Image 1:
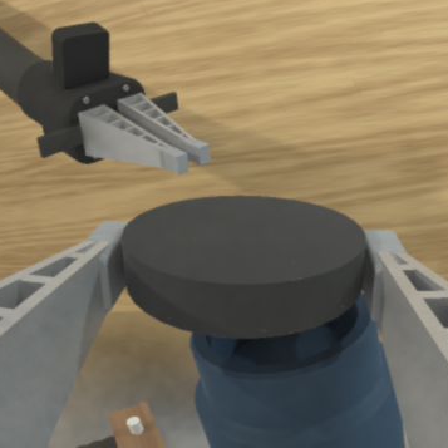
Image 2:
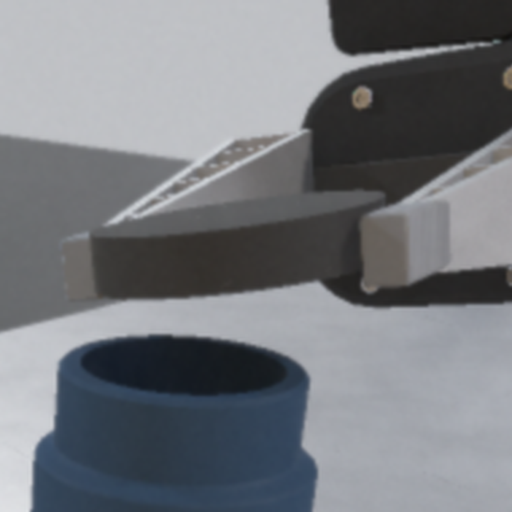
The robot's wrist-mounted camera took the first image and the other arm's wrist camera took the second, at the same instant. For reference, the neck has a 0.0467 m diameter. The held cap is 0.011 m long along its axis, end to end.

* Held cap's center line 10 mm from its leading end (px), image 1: [243, 234]
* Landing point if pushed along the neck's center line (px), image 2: [227, 362]
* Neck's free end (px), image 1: [281, 319]
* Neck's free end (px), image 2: [182, 365]
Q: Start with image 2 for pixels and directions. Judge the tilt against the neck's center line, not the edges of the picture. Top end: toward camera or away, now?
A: away
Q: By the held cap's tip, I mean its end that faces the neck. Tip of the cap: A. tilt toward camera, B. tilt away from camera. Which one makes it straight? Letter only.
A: B
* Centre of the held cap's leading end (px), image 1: [244, 276]
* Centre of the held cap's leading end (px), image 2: [237, 274]
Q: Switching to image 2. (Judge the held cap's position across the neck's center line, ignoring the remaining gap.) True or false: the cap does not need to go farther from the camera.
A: True
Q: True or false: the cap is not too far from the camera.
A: False
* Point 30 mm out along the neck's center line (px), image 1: [257, 206]
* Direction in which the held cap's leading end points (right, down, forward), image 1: [-0.05, 0.98, 0.19]
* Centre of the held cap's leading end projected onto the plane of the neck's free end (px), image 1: [258, 339]
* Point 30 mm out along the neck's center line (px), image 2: [198, 203]
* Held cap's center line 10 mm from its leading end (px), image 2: [233, 219]
